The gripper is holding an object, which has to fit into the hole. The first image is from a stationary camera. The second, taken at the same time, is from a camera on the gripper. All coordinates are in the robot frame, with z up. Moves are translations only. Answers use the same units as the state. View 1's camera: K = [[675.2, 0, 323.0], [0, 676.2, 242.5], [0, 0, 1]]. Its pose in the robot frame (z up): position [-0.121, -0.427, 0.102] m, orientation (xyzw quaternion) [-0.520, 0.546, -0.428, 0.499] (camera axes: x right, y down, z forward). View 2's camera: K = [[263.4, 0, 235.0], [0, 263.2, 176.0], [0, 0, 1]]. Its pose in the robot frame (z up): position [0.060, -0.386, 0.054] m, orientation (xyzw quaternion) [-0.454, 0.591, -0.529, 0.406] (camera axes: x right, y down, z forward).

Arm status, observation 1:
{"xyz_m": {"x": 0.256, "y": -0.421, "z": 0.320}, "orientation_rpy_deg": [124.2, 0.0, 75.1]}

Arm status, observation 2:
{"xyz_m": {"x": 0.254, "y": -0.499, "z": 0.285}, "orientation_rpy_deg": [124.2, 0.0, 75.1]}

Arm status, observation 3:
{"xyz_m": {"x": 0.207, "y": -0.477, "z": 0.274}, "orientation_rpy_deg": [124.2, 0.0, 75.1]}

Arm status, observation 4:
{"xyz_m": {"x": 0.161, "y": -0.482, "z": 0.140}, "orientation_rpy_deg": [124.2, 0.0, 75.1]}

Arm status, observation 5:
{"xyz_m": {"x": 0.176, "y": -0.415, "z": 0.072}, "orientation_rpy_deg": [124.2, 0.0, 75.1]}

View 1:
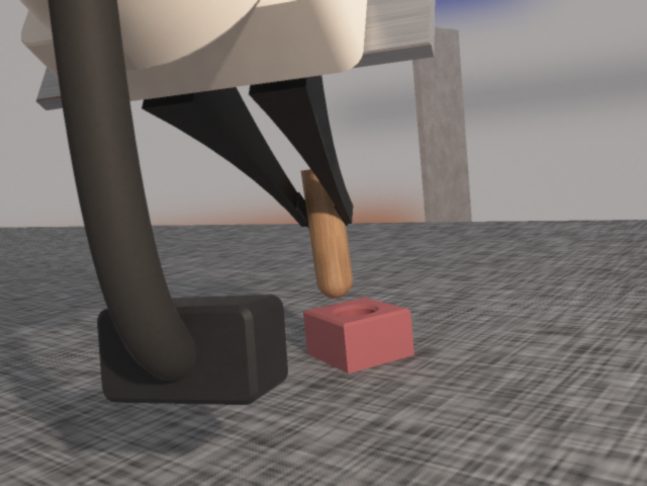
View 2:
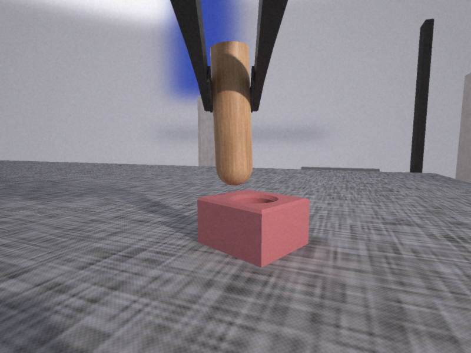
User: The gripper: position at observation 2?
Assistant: {"x": 0.254, "y": -0.499, "z": 0.285}
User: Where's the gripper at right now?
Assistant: {"x": 0.176, "y": -0.415, "z": 0.072}
